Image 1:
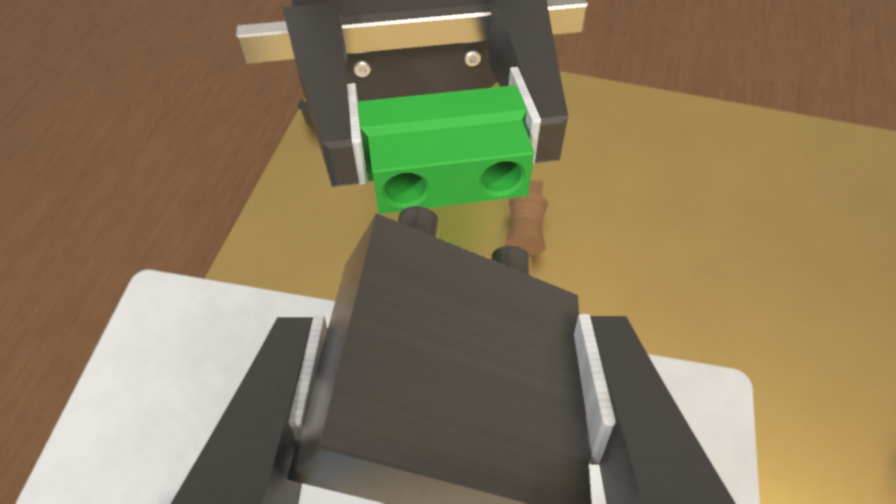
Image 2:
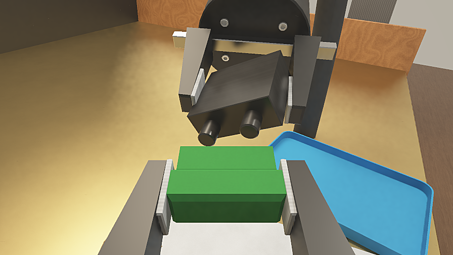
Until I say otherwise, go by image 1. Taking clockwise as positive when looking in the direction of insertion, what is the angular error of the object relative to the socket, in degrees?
27°
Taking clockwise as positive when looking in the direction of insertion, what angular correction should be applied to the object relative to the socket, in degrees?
-27°
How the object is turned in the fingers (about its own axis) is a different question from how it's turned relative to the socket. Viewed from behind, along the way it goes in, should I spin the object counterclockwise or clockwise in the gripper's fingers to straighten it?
counterclockwise
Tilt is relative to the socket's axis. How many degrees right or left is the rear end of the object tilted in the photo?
15° left.
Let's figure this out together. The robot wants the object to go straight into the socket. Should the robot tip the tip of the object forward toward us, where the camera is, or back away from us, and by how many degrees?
Forward toward us, 3 degrees.
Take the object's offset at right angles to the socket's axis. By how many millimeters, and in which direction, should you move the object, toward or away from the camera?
2 mm toward the camera
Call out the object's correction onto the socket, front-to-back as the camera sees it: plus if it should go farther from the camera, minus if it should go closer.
-2 mm
